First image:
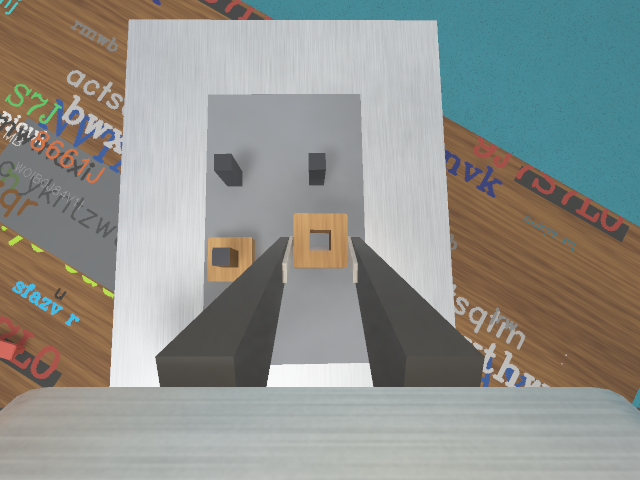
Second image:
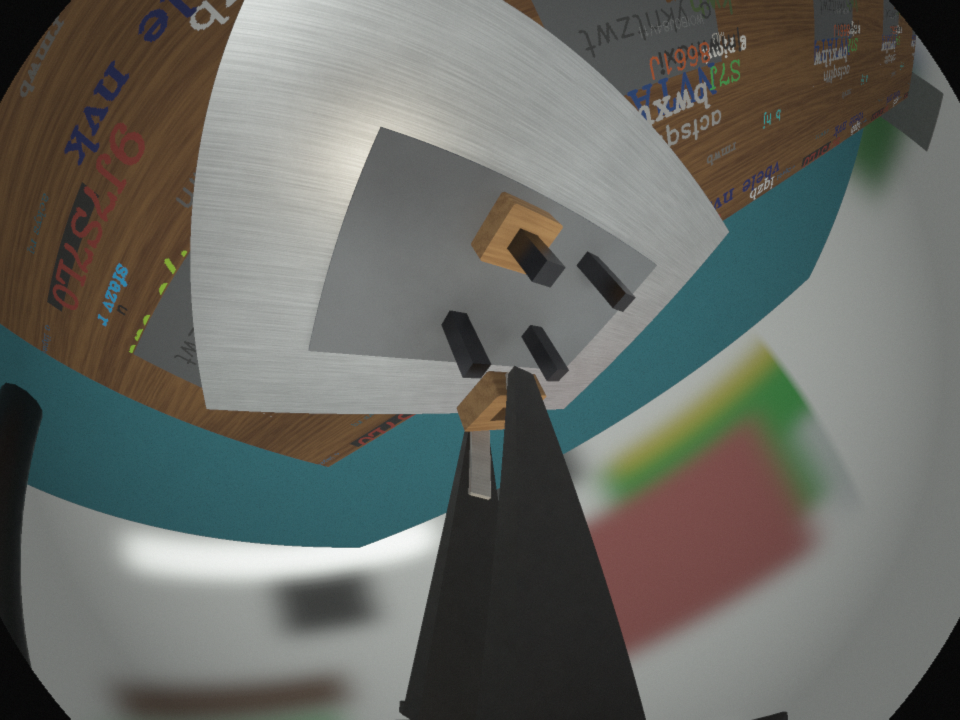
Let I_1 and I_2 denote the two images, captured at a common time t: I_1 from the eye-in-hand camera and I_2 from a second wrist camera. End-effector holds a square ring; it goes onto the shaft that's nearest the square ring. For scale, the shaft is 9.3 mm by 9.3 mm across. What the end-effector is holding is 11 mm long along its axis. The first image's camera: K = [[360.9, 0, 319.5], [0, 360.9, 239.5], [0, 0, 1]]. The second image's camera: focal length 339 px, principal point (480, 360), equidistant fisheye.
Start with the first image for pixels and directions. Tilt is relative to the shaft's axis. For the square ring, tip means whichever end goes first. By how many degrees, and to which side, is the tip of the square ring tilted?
2° to the left

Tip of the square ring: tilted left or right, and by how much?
Left by 2°

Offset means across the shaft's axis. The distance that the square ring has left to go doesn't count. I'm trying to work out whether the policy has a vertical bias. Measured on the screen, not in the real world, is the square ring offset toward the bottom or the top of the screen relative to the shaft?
Top

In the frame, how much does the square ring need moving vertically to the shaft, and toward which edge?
5.2 mm, toward the bottom edge
